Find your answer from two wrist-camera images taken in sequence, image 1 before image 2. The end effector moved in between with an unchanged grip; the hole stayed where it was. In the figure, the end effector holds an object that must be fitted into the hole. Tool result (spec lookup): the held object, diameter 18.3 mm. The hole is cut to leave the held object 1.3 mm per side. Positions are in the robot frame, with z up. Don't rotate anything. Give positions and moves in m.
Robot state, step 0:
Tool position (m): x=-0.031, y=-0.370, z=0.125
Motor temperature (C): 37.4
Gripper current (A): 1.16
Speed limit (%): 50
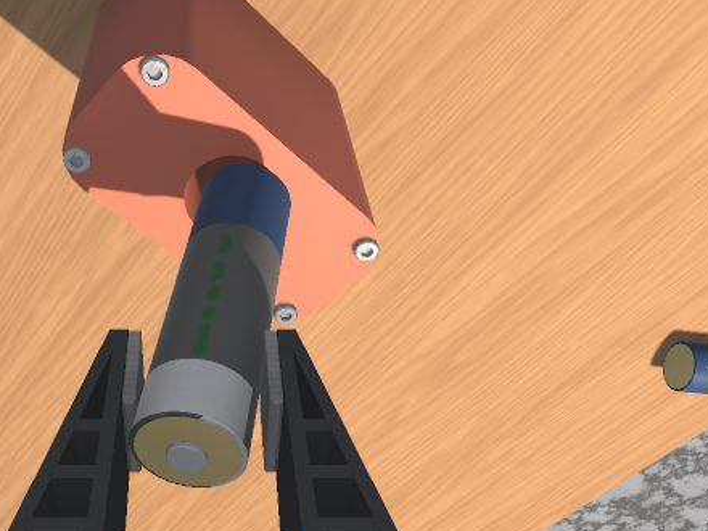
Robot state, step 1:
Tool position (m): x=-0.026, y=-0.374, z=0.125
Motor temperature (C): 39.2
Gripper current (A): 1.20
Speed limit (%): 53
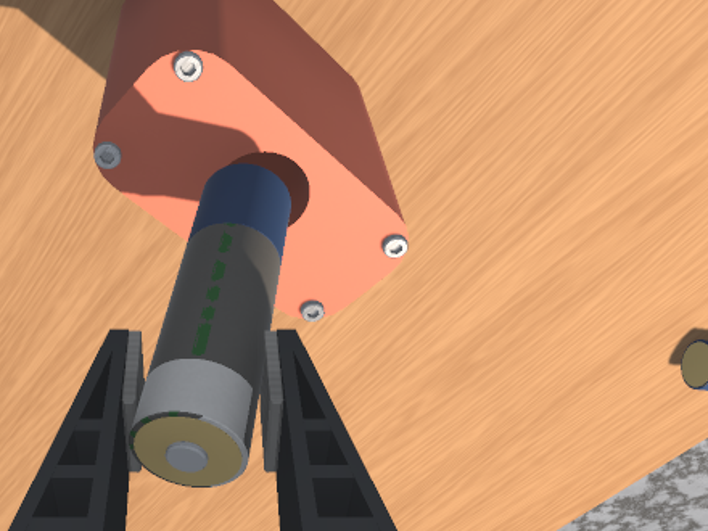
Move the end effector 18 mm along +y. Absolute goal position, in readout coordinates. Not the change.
x=-0.026, y=-0.356, z=0.125
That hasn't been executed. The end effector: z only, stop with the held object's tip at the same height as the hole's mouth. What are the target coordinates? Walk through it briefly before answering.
Now at x=-0.026, y=-0.374, z=0.125
Move by x=0.000, y=0.000, z=-0.010
x: -0.026 + 0.000 = -0.026
y: -0.374 + 0.000 = -0.374
z: 0.125 - 0.010 = 0.115
So: x=-0.026, y=-0.374, z=0.115
